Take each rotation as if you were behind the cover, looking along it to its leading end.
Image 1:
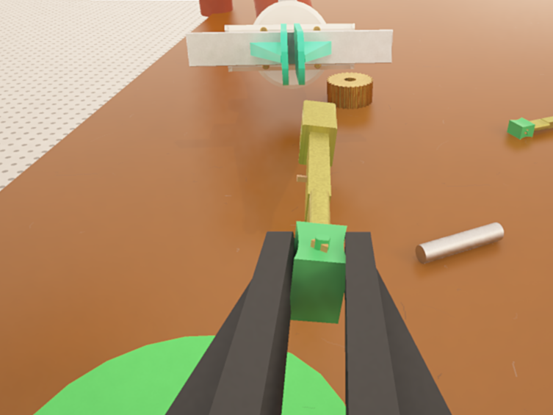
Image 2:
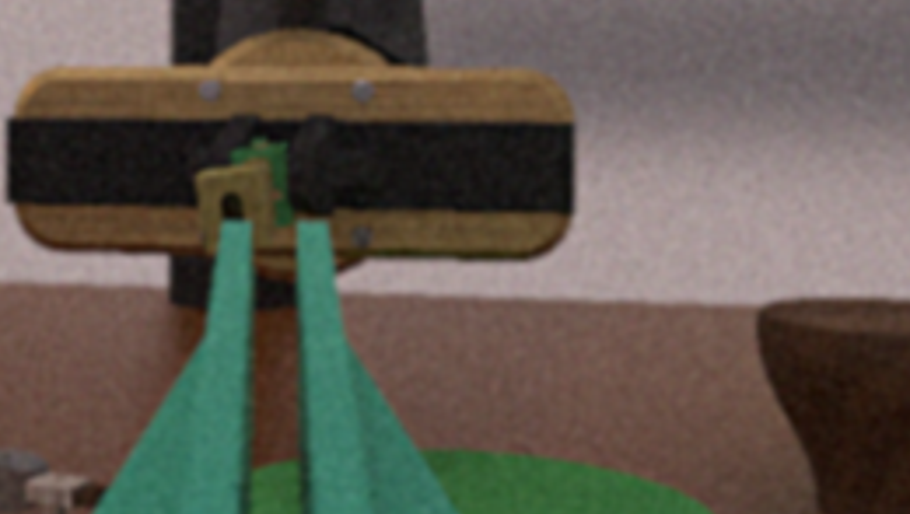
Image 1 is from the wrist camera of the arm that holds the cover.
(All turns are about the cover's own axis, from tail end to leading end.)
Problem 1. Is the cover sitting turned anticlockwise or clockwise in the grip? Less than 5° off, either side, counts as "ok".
Clockwise
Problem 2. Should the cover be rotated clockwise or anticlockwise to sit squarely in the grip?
Anticlockwise
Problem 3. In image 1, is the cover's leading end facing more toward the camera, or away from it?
Away
